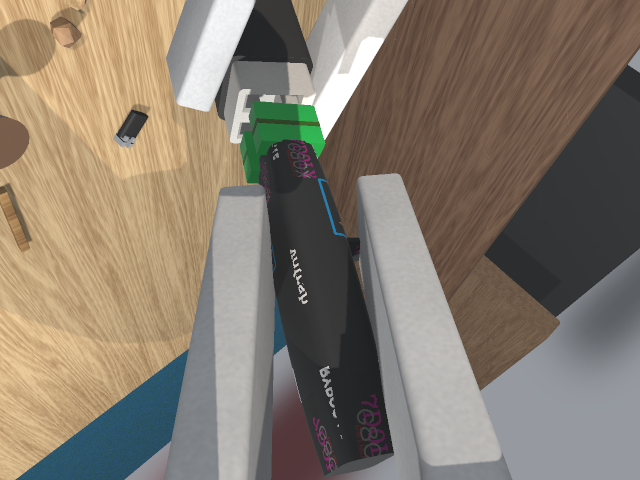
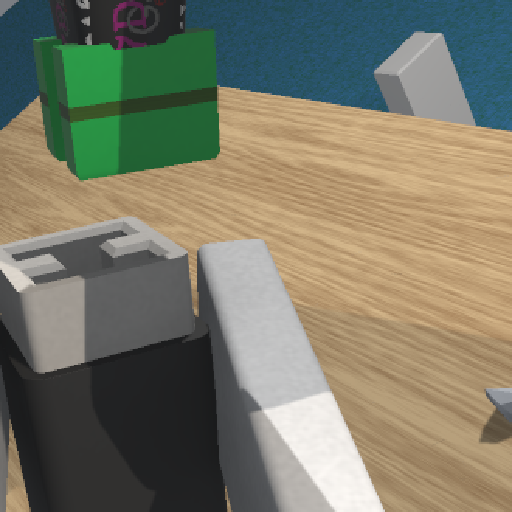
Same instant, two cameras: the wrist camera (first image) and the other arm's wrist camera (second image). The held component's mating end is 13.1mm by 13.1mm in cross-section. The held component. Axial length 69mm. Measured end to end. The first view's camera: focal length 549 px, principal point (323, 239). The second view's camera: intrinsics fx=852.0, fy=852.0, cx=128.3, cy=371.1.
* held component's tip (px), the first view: (275, 124)
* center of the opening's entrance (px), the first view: (271, 117)
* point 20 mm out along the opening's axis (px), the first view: (290, 185)
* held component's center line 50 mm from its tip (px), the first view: (330, 345)
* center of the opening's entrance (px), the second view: (82, 250)
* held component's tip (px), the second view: (129, 156)
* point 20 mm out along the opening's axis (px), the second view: (51, 58)
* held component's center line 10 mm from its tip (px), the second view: (118, 43)
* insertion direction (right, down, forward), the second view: [0.13, 0.89, 0.44]
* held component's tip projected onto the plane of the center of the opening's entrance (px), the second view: (143, 268)
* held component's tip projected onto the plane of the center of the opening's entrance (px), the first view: (265, 86)
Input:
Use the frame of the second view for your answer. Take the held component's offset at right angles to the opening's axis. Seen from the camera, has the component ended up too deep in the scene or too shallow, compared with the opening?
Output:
Too shallow
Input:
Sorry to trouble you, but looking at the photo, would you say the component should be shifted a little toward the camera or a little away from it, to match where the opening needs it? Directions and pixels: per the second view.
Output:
away
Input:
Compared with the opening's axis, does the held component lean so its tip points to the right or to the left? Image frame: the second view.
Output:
left
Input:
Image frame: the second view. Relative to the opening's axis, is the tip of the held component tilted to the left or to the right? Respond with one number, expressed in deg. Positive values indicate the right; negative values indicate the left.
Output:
-2
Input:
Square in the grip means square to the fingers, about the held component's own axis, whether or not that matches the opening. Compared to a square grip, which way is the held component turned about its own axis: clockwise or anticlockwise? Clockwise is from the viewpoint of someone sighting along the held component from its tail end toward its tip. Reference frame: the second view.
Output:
clockwise
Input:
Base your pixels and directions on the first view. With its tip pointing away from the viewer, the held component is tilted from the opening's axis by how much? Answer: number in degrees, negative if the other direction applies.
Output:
2
